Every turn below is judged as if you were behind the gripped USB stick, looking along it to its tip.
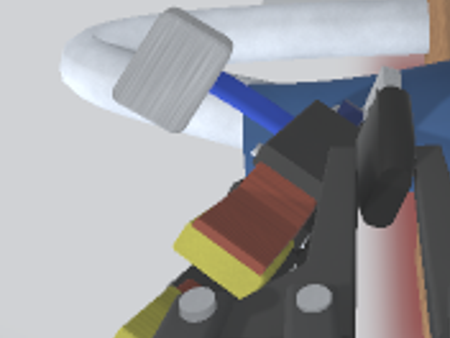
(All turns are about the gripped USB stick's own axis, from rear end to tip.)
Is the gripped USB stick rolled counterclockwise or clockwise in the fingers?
clockwise
